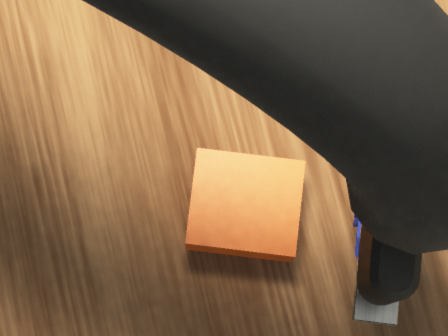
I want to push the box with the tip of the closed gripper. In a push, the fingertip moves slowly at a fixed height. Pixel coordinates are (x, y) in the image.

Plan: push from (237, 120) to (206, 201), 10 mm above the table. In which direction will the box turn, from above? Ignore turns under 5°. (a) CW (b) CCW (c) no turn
b
